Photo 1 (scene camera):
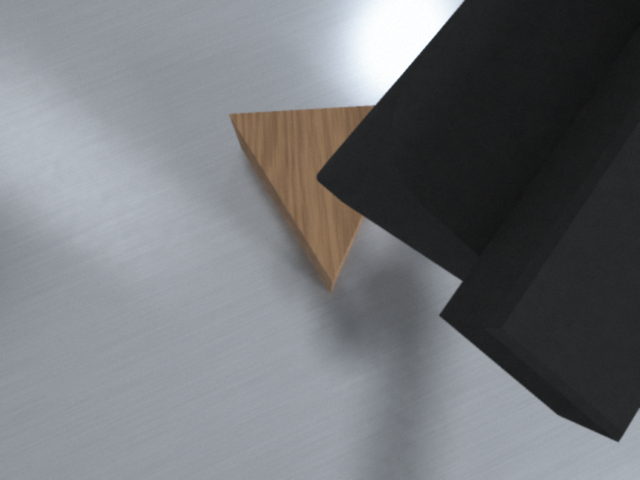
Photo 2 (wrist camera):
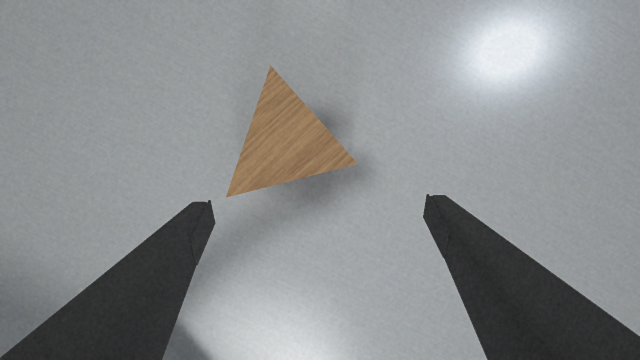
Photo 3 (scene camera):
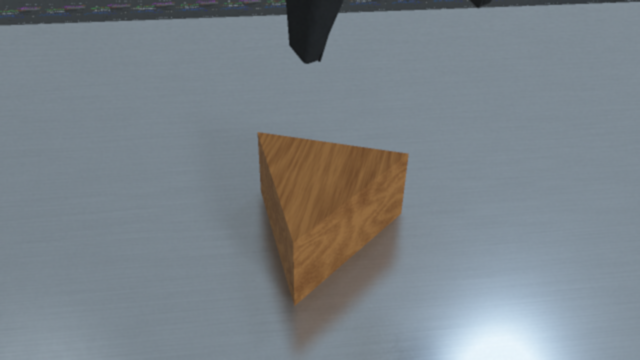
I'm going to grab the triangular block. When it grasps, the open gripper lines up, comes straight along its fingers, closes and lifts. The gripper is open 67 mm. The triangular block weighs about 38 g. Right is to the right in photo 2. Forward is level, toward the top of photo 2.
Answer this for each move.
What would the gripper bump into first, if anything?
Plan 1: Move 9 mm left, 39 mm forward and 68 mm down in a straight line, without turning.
Nothing
